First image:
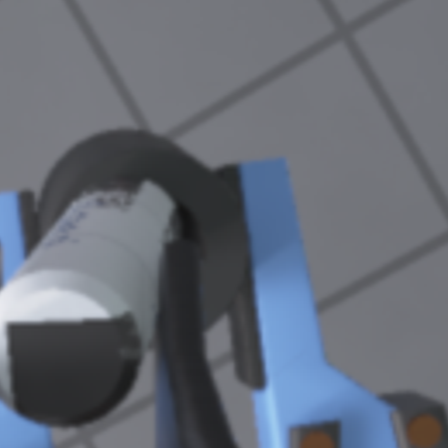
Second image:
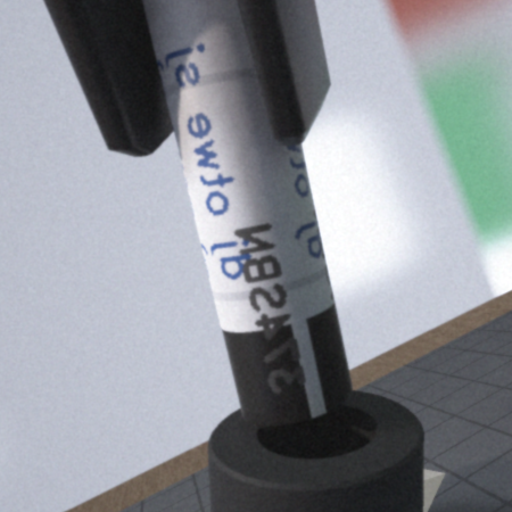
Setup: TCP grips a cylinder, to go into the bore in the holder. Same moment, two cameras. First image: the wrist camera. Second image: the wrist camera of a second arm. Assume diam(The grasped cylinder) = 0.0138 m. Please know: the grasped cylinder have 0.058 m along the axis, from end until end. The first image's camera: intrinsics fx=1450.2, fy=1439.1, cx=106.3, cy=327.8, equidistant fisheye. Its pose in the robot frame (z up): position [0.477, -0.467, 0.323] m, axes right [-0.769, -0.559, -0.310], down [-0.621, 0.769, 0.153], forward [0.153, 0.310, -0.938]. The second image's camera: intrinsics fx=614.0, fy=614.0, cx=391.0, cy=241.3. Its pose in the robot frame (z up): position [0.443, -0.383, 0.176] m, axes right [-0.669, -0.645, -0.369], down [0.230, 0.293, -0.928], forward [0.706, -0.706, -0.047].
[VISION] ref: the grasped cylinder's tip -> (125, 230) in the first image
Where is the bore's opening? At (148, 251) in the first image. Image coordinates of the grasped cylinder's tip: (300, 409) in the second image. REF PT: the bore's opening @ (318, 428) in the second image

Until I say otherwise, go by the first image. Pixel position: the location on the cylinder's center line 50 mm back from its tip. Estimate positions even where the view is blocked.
(69, 331)
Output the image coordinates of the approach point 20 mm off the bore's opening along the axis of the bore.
(166, 280)
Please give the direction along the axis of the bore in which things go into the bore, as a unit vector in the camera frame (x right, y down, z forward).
[-0.07, -0.21, 0.97]
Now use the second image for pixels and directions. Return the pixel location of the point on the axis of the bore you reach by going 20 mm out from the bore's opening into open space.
(314, 264)
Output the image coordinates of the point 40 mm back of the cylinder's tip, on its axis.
(227, 83)
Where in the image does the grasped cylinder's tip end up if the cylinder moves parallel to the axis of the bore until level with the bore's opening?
(300, 417)
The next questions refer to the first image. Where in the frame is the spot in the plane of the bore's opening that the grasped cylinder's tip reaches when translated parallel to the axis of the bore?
(124, 229)
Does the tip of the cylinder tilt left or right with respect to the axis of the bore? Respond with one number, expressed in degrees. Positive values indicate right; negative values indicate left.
10
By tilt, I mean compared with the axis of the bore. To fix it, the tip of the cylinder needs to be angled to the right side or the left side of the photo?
It needs to be angled to the left side.
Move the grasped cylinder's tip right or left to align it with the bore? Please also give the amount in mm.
right, 3 mm
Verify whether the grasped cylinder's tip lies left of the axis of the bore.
yes
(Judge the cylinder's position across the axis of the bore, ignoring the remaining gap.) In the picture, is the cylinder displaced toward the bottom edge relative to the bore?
No
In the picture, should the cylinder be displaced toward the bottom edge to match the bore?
Yes
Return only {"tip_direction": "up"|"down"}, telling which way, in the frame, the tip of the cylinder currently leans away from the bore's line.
{"tip_direction": "up"}
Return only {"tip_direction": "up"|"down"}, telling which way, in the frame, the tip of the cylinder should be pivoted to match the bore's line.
{"tip_direction": "down"}
